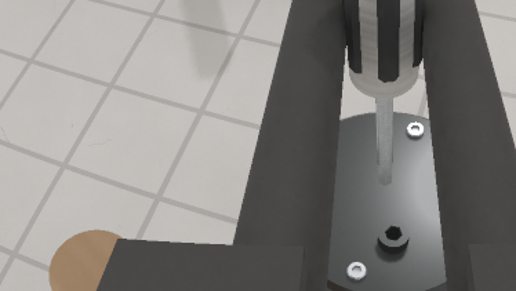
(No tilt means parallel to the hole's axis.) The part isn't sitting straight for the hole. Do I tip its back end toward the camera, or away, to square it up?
Away
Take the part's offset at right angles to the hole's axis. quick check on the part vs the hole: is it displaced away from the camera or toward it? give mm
away from the camera, 1.0 mm
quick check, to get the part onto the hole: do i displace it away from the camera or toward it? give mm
toward the camera, 1.0 mm
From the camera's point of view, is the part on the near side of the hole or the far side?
The far side.
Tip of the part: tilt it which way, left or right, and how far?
2° to the left
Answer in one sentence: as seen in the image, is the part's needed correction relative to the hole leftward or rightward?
Its needed correction is rightward.
